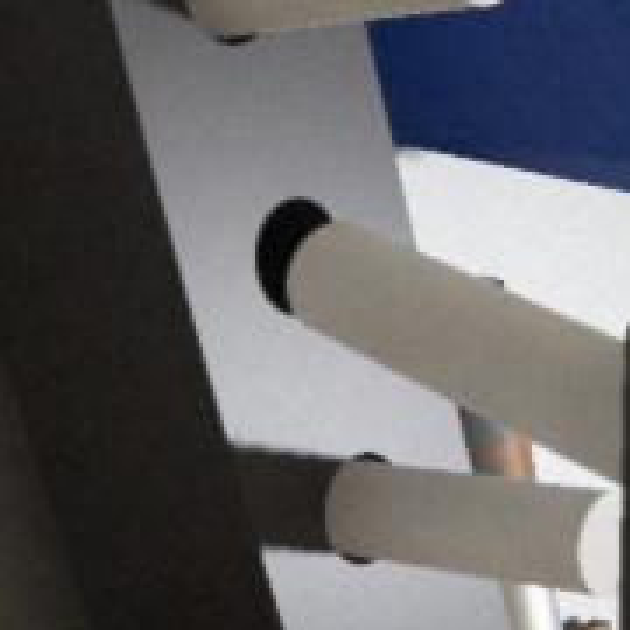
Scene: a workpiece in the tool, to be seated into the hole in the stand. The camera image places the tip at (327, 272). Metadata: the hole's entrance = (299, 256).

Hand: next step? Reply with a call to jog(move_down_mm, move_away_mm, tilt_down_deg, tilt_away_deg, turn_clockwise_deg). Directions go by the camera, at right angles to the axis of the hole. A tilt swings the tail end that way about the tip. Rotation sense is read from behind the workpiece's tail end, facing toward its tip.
jog(-1.7, 14.2, -17, 2, 0)
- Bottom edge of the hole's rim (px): (298, 316)
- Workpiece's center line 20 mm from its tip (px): (457, 334)
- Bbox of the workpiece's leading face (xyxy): [287, 223, 366, 321]
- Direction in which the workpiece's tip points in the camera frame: [-0.71, -0.27, 0.65]
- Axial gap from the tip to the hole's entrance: 19.4 mm
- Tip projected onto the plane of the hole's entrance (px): (209, 269)
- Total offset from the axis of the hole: 14.3 mm
